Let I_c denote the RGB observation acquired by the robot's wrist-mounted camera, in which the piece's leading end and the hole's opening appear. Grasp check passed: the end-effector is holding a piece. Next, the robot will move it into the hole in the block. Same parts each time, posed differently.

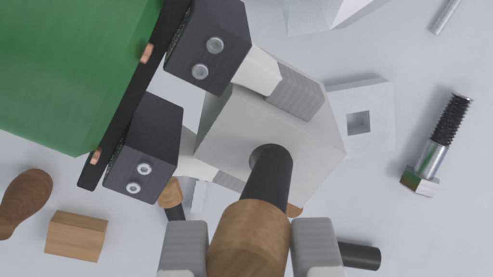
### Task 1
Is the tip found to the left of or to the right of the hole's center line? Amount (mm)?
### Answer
Right, 1.5 mm
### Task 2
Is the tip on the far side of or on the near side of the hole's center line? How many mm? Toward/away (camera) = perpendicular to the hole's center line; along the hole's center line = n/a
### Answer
Near side, 0.5 mm
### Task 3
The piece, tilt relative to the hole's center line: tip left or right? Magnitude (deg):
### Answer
Right, 12°
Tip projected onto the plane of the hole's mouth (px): (275, 159)

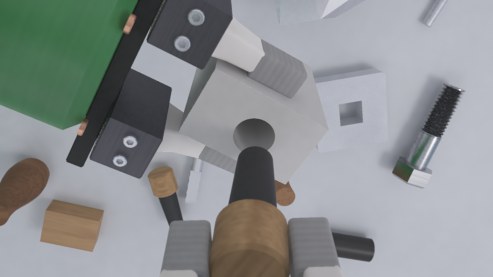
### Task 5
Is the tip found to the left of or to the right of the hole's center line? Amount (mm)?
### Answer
Right, 0.4 mm
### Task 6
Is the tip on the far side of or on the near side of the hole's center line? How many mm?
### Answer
Far side, 4.3 mm
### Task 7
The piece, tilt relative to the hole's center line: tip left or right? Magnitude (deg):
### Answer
Right, 2°
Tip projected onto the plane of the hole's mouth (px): (255, 148)

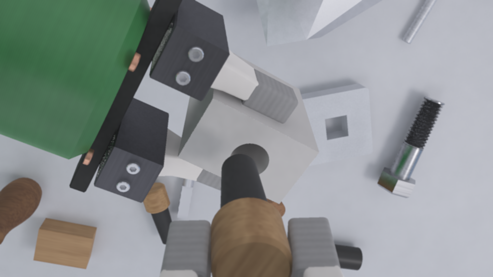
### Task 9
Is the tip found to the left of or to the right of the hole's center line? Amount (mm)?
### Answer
Left, 3.4 mm
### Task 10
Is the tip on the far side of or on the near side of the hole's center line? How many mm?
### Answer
Near side, 3.9 mm
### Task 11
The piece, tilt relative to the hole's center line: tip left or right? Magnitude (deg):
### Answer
Left, 3°
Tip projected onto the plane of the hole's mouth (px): (238, 150)

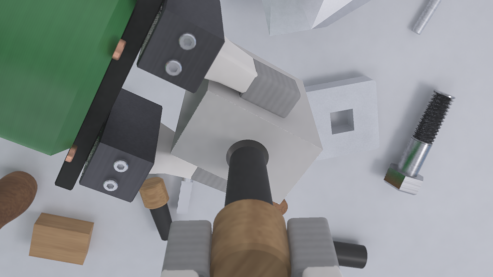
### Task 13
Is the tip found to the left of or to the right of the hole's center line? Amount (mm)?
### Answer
0.0 mm
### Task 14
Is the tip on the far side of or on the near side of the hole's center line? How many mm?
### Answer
0.0 mm
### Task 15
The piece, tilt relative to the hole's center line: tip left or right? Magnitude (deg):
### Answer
0°
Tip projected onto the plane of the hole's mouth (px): (247, 157)

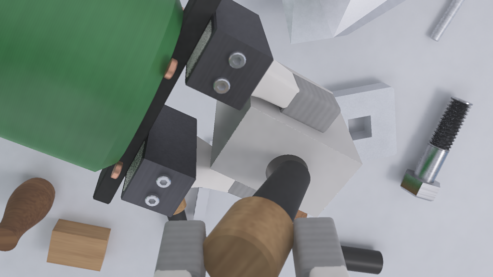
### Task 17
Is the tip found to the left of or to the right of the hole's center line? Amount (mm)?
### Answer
Right, 1.7 mm
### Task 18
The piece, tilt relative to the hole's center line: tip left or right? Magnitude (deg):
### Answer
Right, 20°
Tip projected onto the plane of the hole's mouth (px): (292, 172)

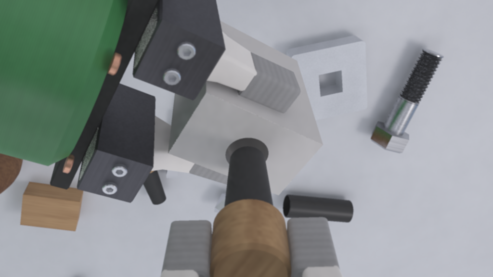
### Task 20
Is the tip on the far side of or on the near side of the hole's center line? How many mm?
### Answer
Far side, 1.5 mm
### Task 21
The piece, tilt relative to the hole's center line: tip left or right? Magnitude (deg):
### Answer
Right, 2°
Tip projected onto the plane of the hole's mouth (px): (247, 158)

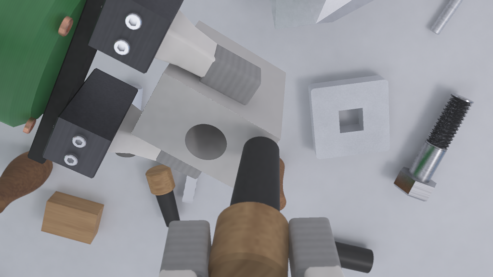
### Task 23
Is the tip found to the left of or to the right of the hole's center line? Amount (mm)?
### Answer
Right, 17.1 mm
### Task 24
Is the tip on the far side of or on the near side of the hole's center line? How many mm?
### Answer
Near side, 4.7 mm
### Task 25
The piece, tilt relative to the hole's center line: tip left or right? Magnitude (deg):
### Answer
Left, 2°
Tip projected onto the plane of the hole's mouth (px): (262, 143)

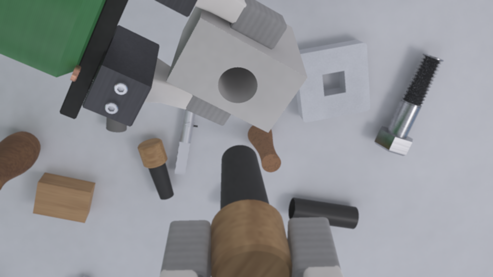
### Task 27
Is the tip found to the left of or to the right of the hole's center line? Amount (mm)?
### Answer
Right, 0.6 mm
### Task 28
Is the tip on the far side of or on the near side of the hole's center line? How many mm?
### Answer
Far side, 13.4 mm
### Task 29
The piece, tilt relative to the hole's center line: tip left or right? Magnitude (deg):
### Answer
Left, 4°
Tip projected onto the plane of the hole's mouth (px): (239, 120)
